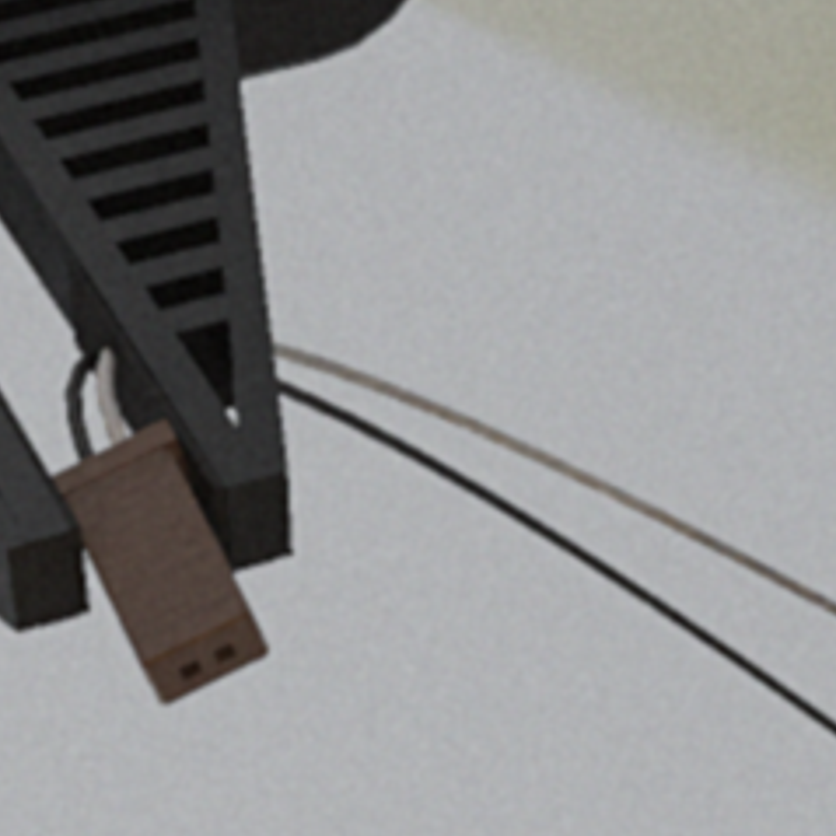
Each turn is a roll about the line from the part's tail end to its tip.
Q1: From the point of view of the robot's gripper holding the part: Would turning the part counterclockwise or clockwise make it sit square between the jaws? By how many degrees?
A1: 16.7° counterclockwise

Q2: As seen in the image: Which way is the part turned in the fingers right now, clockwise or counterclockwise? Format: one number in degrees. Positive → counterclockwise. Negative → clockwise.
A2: 16.7

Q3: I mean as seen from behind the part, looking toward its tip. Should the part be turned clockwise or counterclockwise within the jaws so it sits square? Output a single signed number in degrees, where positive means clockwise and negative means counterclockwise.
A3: -16.7

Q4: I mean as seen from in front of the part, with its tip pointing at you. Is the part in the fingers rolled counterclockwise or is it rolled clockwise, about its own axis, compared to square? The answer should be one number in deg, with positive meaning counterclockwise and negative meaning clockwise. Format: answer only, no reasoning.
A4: 16.7
